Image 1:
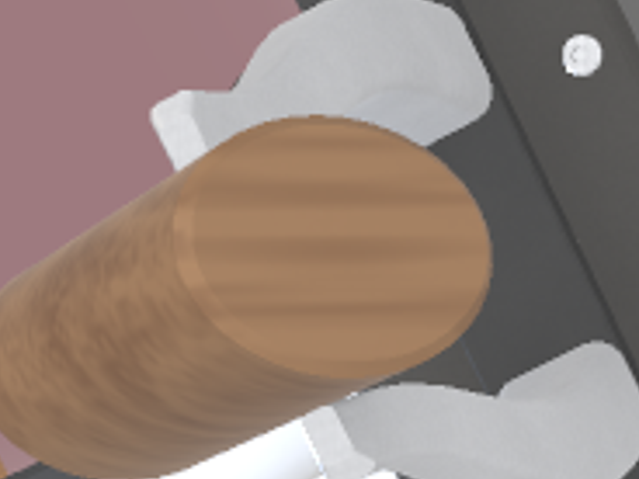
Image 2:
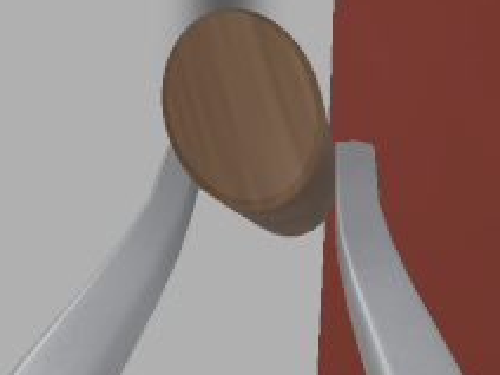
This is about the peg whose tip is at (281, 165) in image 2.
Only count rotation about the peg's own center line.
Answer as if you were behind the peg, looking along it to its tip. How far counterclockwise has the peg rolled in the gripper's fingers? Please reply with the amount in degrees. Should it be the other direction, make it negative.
19

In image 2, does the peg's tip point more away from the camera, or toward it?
away

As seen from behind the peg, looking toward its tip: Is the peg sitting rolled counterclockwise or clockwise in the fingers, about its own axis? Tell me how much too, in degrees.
19° counterclockwise
